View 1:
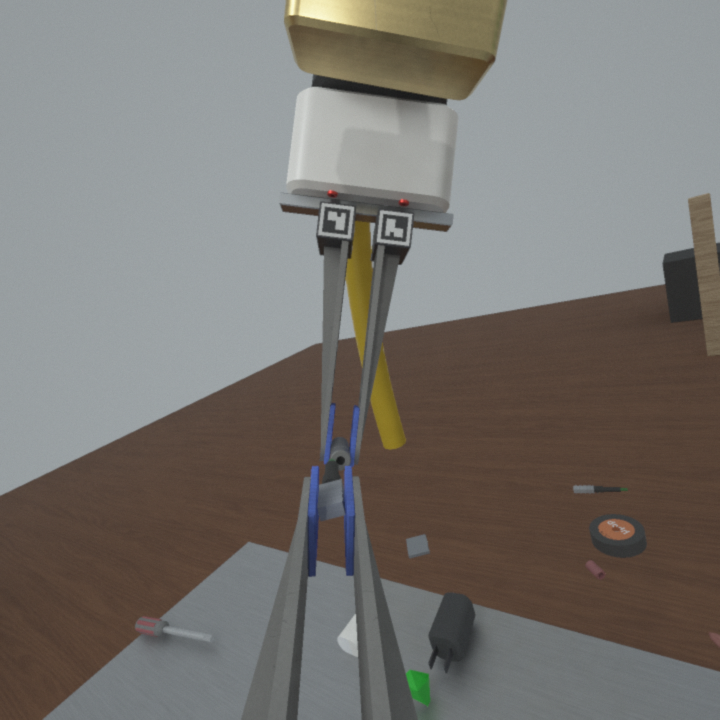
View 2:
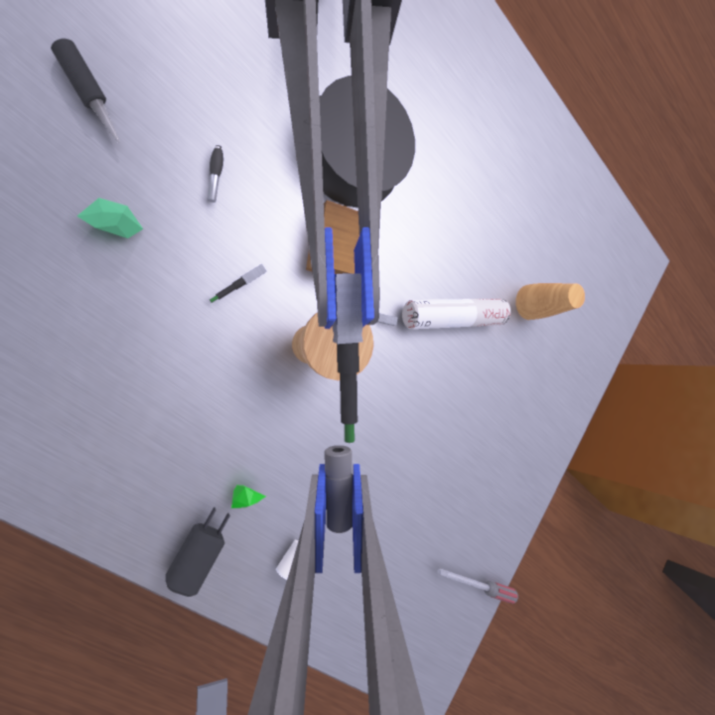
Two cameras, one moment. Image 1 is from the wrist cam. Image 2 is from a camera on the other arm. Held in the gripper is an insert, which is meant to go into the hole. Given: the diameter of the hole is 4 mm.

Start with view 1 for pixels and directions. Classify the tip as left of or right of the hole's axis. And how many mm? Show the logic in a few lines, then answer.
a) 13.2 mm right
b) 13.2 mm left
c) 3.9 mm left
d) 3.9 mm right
Tip at (331, 462), hole at (340, 460)
Gap along the axis ≈ 2.8 mm
Pushed straight in, it lands at (331, 460)
Its miss has a component of 8.8 px left
Scale that way ≈ 2.26 px/mm
Offset = 8.8 / 2.26 = 3.9 mm
=> c
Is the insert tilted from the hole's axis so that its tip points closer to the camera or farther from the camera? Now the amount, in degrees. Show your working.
If it were straight, the insert would be seen about 16° from end-on
It's seen about 16° from end-on
Its tail end leans 16 - 16 = 0°
=> 0 degrees
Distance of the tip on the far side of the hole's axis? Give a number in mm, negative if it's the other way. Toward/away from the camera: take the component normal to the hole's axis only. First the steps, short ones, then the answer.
View 1: tip at (331, 462), hole at (340, 460)
View 2: tip at (349, 441), hole at (338, 449)
Let g be the gap along the axis, d the offset away from view 1's camera, and s the offset to the right in view 1
s ≈ -3.9 mm
In view 1 it looks 0.5 mm out along the axis: 0.27 g + 0.96 d + 0.03 s = 0.5
In view 2 it looks 2.7 mm out along the axis: 0.92 g + 0.38 d - 0.05 s = 2.7
Solving: g = 2.8 mm, d = -0.1 mm
=> -0.1
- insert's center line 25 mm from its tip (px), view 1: (331, 481)
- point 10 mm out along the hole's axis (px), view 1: (341, 467)
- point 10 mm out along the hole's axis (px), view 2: (337, 420)
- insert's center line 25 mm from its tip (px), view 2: (348, 367)
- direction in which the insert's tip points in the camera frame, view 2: [0.01, 0.98, 0.18]
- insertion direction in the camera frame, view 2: [0.01, 0.98, 0.18]
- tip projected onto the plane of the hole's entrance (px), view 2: (349, 449)
